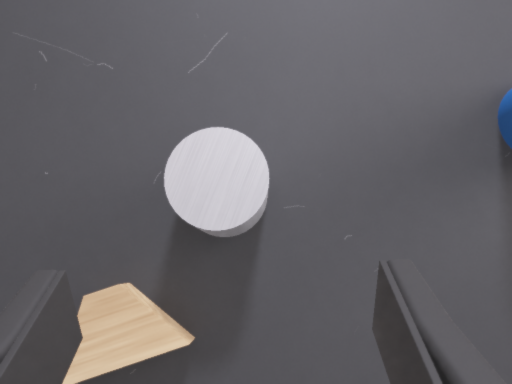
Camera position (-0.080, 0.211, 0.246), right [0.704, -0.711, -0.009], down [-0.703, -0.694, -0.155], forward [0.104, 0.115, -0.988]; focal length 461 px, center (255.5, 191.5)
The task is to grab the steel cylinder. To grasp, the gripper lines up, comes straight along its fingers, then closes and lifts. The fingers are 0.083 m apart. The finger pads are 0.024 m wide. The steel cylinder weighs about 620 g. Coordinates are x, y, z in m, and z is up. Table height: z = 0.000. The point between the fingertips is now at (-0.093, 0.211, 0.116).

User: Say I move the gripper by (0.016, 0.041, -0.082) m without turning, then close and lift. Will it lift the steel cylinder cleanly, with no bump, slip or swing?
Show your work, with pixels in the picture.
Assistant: Open fingertips: (111, 202) and (289, 196)
Their height above the table: 0.034 m
Way in: clear.
The fingers overlap it by 0.020 m from their tips.
Width at the pads: 0.045 m
Once gripped, the pads press on it head-on.
Weight: about 620 g
Center of mass: (221, 187)
The pads can hold that.
Answer: Yes

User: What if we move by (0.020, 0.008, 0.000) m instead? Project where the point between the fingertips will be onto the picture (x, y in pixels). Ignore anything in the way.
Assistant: (254, 227)

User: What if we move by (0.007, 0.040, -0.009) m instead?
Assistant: (151, 188)

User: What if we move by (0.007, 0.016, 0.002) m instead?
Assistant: (201, 241)

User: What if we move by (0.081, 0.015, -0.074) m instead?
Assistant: (339, 135)
